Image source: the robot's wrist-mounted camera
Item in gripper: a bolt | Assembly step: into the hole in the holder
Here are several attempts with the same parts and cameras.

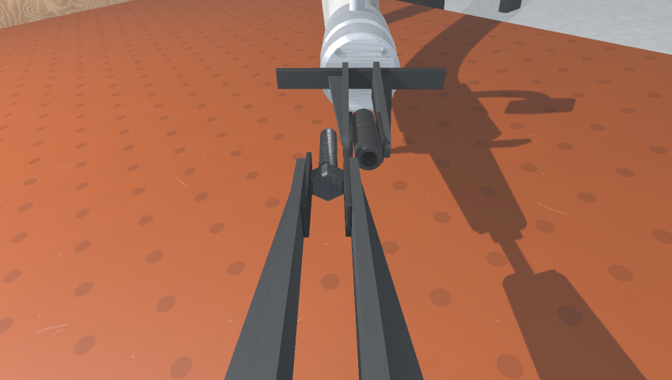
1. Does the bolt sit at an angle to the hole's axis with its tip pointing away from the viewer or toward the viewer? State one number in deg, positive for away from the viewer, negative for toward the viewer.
0
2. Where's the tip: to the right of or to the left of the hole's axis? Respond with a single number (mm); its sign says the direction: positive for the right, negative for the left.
-18.8
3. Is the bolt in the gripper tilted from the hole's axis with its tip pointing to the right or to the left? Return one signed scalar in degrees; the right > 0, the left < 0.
0
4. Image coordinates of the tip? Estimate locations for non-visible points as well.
(328, 135)
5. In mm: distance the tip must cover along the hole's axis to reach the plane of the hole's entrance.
1.1 mm

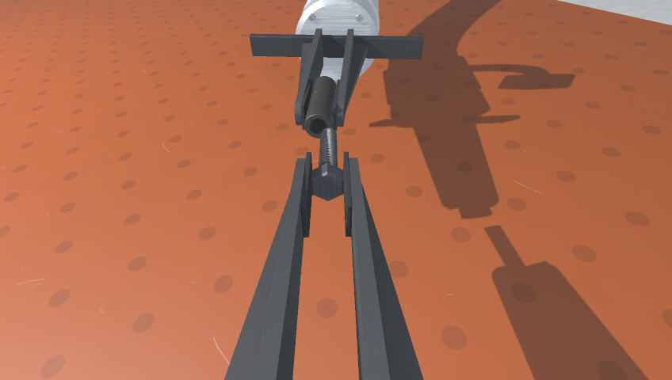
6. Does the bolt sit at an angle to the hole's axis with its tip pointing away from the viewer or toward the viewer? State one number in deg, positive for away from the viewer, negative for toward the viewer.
4
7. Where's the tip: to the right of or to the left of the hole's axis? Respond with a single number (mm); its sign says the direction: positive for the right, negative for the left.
5.4
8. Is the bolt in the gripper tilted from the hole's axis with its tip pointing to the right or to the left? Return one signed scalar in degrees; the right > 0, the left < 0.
-3
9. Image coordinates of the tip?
(328, 135)
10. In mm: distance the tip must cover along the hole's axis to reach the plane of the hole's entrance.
9.3 mm

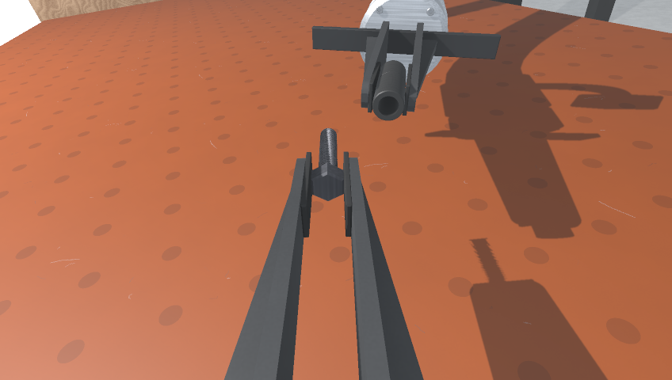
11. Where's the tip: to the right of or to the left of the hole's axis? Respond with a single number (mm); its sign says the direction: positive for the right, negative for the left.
-22.5
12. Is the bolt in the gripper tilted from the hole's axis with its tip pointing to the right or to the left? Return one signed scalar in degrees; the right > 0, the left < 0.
-10
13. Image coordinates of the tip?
(328, 135)
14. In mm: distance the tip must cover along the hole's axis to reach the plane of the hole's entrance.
0.8 mm

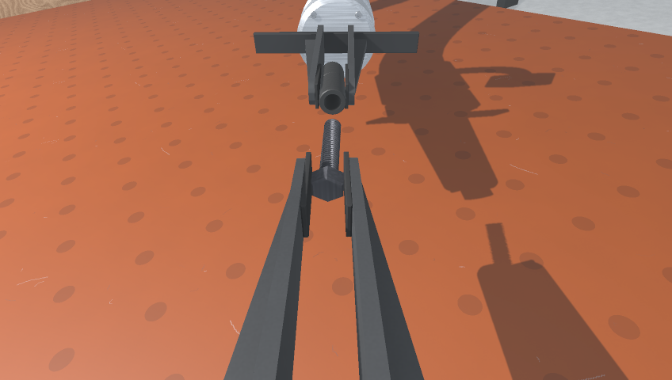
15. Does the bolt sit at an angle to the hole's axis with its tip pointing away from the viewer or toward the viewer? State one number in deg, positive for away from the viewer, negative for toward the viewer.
-10
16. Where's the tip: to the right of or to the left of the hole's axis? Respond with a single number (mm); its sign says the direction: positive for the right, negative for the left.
0.0
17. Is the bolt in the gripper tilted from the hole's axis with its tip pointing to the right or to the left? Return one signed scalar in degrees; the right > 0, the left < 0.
3
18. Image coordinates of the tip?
(332, 125)
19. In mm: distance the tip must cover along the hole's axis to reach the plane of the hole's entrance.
25.2 mm

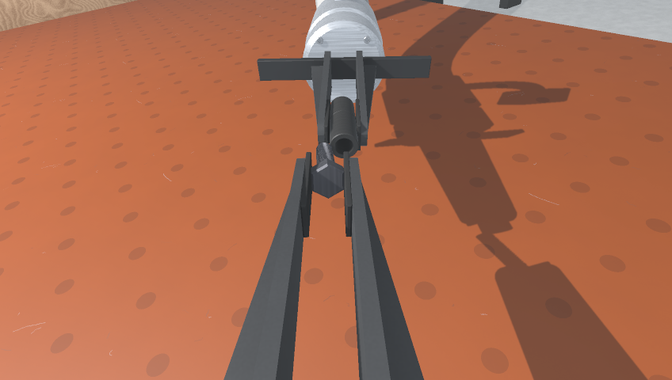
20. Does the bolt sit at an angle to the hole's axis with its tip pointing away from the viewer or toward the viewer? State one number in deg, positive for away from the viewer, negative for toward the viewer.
14
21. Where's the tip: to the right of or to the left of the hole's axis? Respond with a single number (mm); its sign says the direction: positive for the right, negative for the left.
-9.7
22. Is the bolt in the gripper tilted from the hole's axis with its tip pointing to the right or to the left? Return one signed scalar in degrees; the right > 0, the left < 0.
-3
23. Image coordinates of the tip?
(324, 150)
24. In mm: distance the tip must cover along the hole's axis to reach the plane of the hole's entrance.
1.1 mm

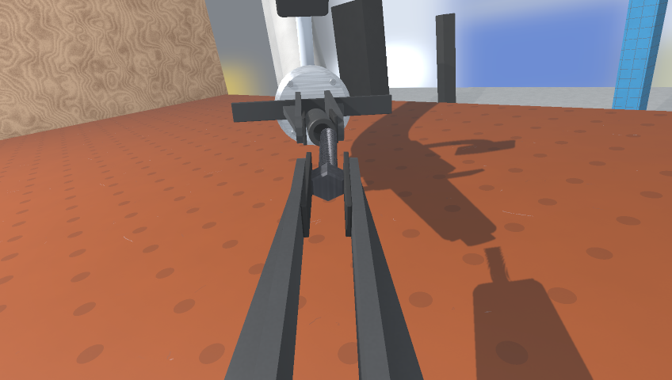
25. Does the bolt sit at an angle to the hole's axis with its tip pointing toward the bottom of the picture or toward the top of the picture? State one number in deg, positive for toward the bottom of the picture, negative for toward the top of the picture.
-18
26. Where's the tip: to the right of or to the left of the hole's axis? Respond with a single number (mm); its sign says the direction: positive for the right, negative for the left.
2.2
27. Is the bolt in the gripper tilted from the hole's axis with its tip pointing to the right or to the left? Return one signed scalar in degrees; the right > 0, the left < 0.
6
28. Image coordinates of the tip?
(328, 135)
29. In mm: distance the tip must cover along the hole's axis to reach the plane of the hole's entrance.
Can't tell exactly from nearly end-on: roughly 0 to 13 mm. A side view would help.
